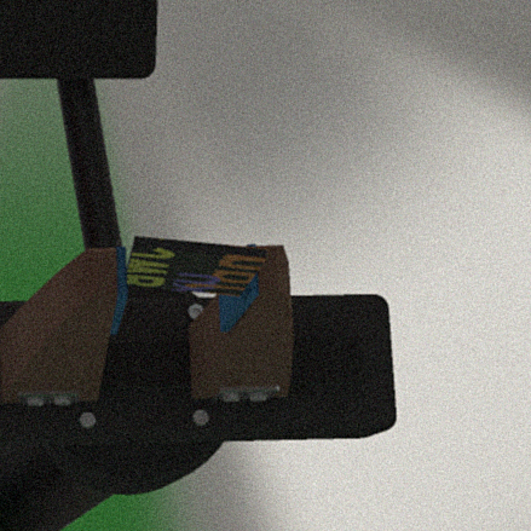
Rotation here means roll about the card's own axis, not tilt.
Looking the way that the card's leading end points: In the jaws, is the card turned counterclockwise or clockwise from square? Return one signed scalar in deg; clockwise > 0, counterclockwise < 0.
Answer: -7

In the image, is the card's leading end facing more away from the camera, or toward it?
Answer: toward

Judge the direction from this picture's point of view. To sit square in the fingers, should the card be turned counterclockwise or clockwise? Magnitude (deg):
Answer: counterclockwise, 7 degrees
